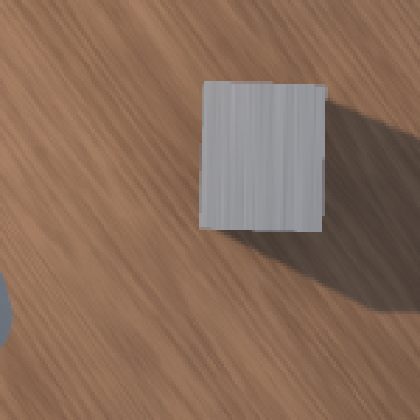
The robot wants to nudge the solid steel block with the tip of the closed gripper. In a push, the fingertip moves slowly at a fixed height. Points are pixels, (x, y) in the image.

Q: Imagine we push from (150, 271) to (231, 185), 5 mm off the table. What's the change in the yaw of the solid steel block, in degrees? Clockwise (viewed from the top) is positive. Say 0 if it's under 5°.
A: 0
